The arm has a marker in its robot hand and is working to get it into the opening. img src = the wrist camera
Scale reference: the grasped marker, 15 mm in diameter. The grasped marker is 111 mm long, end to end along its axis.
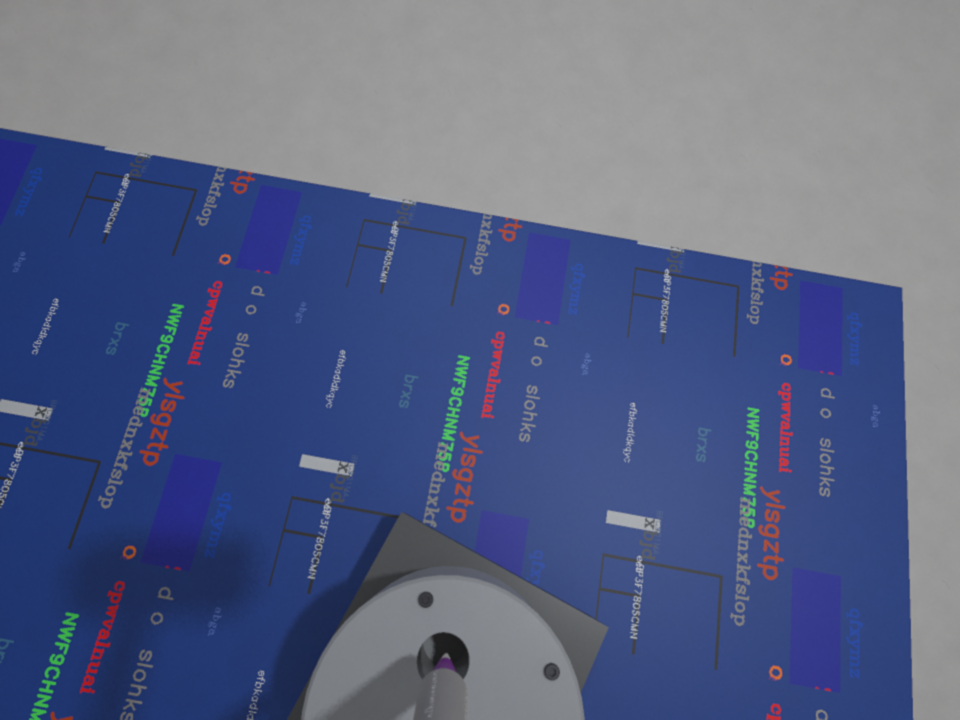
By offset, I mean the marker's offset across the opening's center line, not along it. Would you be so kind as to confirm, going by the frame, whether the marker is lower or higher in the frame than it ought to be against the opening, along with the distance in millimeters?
Higher, 2.6 mm

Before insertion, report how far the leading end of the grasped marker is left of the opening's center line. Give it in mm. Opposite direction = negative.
-1.1

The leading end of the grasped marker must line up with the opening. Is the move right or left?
left

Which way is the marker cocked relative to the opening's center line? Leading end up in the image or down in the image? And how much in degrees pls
11.0 degrees up

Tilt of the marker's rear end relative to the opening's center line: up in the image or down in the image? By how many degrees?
11.0 degrees down

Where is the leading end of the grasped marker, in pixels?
(446, 655)

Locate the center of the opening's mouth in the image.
(443, 660)

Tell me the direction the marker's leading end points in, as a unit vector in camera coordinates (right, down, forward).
[-0.02, 0.09, 1.00]

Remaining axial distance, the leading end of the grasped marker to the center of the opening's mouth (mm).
Unclear from nearly end-on: roughly 0 to 19 mm. A side view would help.

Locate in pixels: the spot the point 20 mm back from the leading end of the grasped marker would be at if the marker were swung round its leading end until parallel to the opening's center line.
(445, 668)

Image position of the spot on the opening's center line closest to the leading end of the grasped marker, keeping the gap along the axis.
(442, 663)

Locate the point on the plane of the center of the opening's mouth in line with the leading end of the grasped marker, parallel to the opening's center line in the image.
(446, 652)
